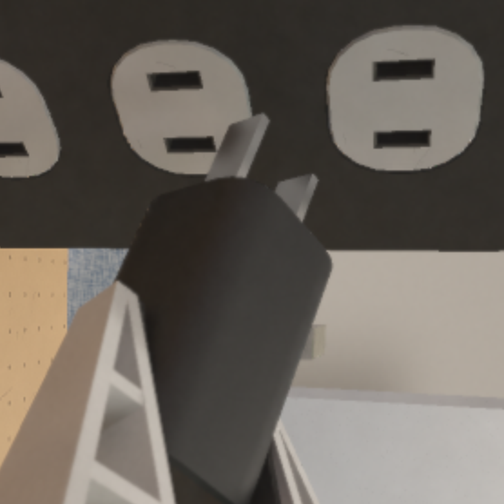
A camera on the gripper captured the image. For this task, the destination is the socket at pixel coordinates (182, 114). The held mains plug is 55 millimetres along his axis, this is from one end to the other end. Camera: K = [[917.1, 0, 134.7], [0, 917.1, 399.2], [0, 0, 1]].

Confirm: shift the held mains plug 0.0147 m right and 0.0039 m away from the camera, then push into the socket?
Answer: No. That move goes the wrong way. Tilt the held mains plug's tail end 9° right and 6° towards the camera, pivoting on its tip. Twist it 29° clockwise, as seen from its tail end. Shift the held mains plug 0.0147 m left and 0.0039 m away from the camera. Then slide it straight in.
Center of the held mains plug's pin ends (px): [275, 150]
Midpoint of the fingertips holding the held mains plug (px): [184, 363]
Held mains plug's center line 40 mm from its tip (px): [180, 383]
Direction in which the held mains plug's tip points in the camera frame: [0.36, -0.85, 0.37]
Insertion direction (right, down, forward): [0.20, -0.86, 0.48]
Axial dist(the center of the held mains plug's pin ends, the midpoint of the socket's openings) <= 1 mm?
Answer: No
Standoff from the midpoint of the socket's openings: 0.0075 m
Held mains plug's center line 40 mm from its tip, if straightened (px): [234, 383]
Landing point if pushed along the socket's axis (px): [281, 114]
